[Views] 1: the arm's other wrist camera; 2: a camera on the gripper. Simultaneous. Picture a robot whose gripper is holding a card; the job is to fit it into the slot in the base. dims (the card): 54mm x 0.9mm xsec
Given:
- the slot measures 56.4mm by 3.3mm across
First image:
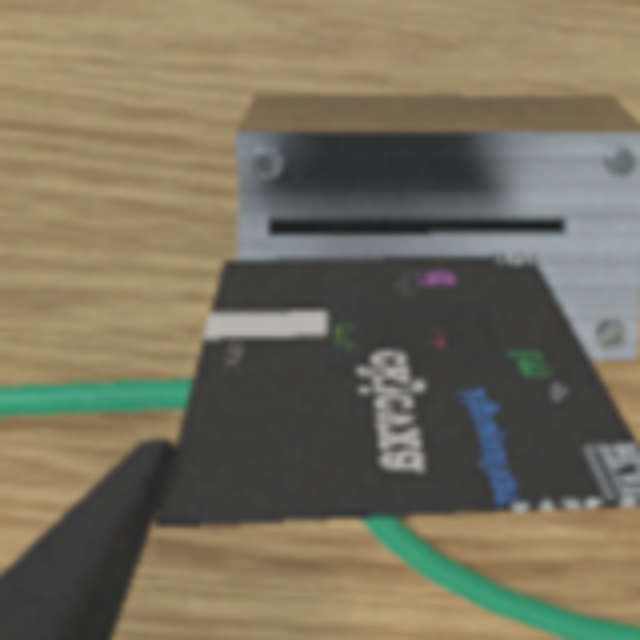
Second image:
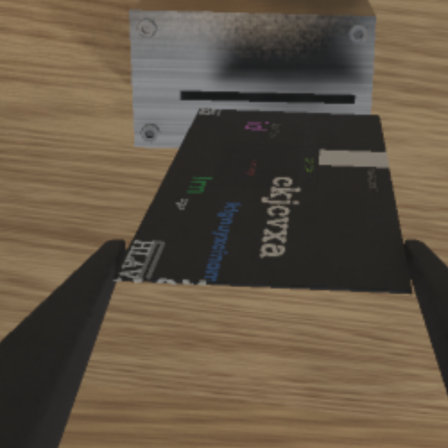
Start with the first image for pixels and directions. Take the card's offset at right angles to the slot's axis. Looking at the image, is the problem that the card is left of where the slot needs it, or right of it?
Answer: It's left of it.
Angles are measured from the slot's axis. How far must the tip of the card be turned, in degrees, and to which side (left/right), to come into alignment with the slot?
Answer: 2 degrees, right
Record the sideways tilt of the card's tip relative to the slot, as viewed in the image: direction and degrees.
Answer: Left, 2°
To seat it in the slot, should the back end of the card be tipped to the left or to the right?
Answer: left
